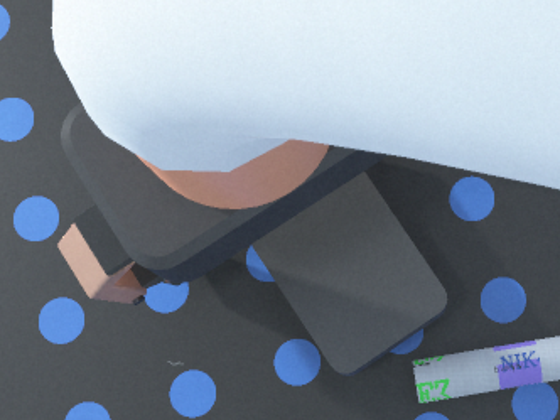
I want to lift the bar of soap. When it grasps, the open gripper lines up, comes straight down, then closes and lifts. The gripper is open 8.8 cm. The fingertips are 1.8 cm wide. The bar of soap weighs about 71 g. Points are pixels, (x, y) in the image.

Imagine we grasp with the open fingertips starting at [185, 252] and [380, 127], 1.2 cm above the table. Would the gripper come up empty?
No
